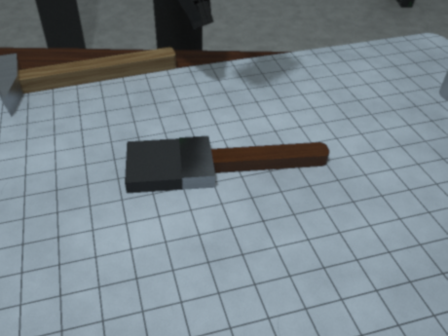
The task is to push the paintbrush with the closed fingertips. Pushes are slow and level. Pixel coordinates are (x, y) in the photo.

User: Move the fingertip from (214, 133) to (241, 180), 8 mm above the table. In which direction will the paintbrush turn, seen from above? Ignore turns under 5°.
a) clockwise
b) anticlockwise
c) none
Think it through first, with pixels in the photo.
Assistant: In the photo, it goes mostly down.
The center of mass is at (206, 161).
The push's line passes right of the center of mass.
Pushing down, right of the center of mass, turns it clockwise.
Answer: a
